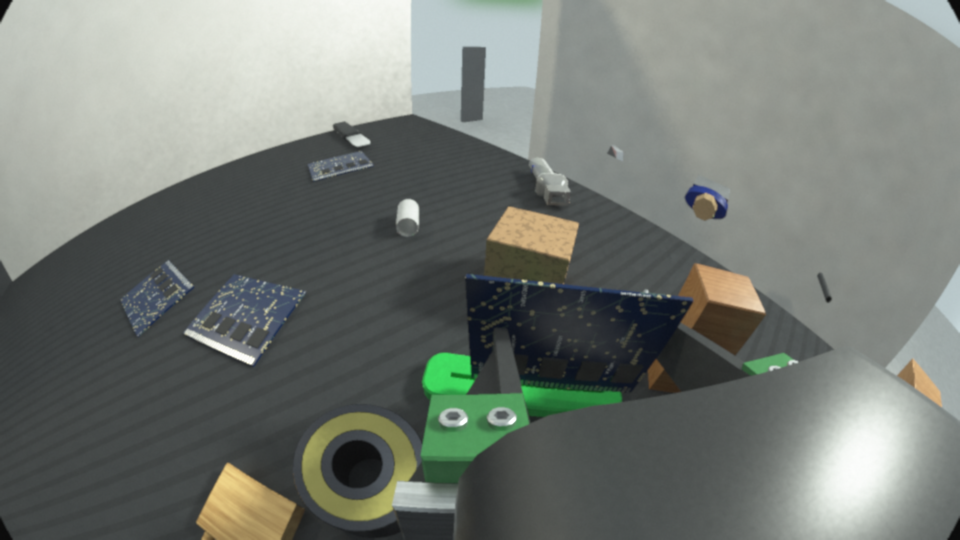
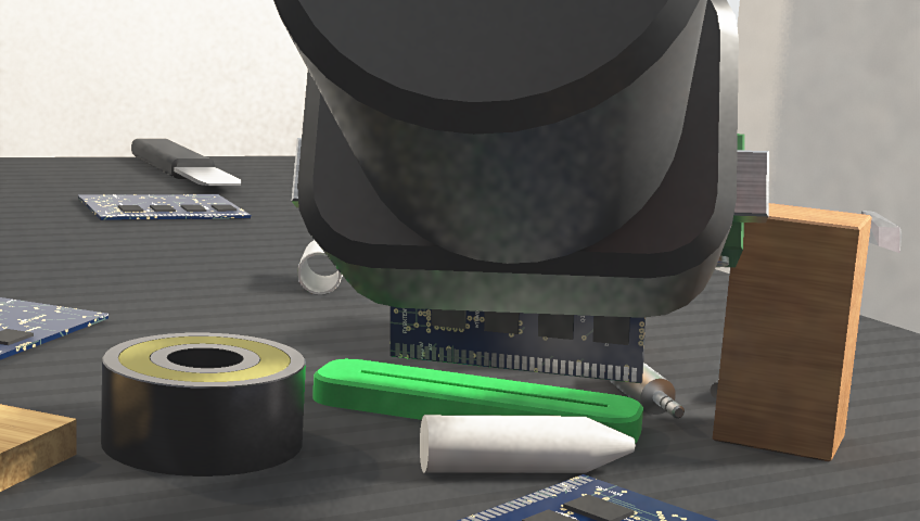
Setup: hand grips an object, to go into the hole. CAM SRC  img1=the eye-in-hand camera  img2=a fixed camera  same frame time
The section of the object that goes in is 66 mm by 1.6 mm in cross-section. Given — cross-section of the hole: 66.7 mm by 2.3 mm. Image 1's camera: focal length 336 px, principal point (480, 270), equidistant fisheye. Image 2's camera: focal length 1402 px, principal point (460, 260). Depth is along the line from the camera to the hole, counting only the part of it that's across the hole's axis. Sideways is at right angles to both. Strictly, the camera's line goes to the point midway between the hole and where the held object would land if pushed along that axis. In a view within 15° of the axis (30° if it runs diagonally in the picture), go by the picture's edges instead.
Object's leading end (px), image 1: (553, 386)
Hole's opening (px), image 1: (528, 384)
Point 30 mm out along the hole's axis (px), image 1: (541, 340)
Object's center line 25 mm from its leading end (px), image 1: (565, 352)
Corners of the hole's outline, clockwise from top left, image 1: (452, 372), (602, 388), (602, 392), (451, 376)
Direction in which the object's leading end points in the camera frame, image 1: [0.01, 0.73, 0.69]
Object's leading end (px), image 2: (513, 369)
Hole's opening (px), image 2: (481, 387)
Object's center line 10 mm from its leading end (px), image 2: (514, 331)
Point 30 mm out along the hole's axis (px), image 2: (489, 275)
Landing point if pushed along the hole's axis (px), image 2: (511, 397)
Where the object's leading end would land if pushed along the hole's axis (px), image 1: (549, 395)
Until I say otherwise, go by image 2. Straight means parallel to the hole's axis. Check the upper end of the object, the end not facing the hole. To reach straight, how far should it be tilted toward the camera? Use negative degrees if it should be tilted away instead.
-4°
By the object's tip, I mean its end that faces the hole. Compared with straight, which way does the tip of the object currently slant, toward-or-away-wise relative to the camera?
Away from the camera
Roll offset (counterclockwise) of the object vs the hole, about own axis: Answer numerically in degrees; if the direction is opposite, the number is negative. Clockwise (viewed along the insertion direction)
-1
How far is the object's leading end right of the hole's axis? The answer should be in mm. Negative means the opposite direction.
+8.0
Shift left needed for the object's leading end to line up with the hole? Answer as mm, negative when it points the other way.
+8.0
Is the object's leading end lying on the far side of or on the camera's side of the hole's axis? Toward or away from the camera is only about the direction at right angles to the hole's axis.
Camera's side
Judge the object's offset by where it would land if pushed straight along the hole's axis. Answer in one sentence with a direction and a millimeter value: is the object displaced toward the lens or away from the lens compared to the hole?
It is displaced 6.3 mm toward the lens.
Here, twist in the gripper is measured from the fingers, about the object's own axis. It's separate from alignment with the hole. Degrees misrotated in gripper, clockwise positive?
+10°
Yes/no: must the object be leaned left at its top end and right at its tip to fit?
no
